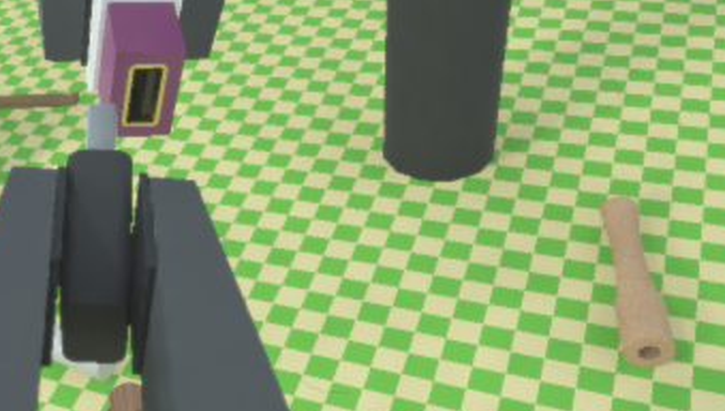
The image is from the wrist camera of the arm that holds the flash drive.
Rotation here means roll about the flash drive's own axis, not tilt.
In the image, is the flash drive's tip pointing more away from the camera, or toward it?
away
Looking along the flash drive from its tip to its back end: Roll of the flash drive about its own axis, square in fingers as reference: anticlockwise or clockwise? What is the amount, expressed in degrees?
clockwise, 5 degrees
